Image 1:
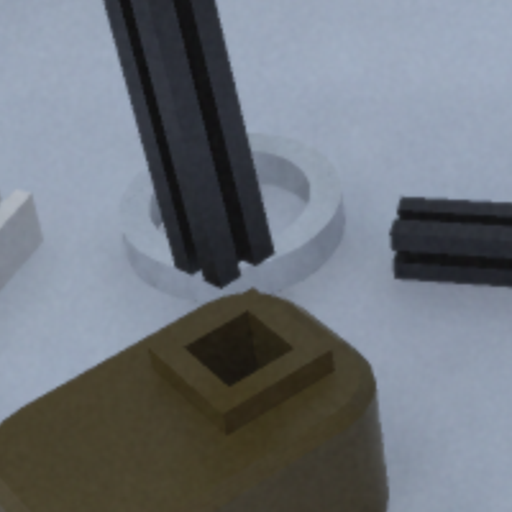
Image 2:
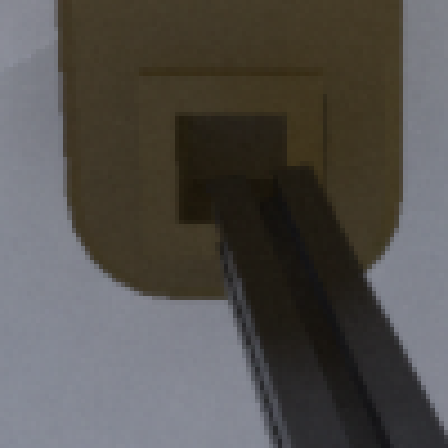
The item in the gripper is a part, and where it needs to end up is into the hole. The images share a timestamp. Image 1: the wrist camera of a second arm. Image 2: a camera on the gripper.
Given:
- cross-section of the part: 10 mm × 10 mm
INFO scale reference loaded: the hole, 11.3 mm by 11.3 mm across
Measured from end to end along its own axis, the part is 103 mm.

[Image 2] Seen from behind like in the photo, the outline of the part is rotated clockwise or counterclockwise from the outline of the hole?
counterclockwise
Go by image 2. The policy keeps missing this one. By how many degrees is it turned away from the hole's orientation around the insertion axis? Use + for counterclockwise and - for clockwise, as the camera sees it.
7°
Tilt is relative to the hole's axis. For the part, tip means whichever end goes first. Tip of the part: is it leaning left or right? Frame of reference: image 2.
Left.
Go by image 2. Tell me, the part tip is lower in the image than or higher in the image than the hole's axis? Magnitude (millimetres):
Lower, 2 mm
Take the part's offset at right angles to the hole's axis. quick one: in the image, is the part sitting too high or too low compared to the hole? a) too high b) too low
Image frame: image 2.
b
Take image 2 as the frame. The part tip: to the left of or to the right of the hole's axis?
Right
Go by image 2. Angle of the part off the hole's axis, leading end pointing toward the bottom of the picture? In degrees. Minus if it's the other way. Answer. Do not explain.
0
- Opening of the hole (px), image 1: [238, 347]
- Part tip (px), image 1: [225, 260]
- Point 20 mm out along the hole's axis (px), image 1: [218, 236]
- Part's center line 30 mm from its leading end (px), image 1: [176, 69]
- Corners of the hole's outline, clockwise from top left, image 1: [183, 347], [247, 310], [294, 348], [229, 387]
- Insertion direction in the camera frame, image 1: [0.13, 0.80, 0.59]
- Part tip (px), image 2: [265, 221]
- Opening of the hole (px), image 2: [231, 169]
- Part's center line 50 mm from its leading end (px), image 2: [327, 379]
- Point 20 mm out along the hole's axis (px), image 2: [219, 216]
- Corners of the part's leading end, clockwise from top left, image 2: [207, 178], [309, 163], [322, 262], [222, 278]
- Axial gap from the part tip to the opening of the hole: 12 mm
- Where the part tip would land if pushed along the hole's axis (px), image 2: [270, 192]
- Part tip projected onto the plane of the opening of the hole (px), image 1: [236, 326]
